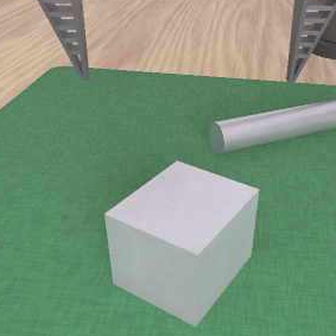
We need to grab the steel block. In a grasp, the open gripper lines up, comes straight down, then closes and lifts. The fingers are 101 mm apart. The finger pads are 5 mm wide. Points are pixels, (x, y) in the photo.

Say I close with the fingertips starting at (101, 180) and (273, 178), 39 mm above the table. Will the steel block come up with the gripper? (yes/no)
no
